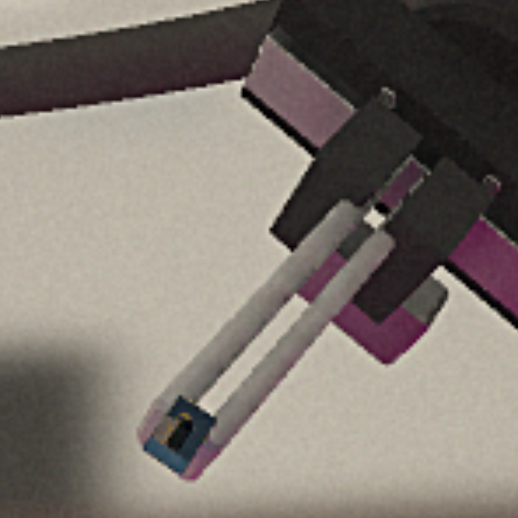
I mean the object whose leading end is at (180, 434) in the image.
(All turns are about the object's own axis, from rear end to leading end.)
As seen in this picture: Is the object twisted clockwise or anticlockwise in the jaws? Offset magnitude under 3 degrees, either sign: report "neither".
anticlockwise

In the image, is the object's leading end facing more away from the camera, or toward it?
toward

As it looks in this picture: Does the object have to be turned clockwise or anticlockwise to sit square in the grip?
clockwise
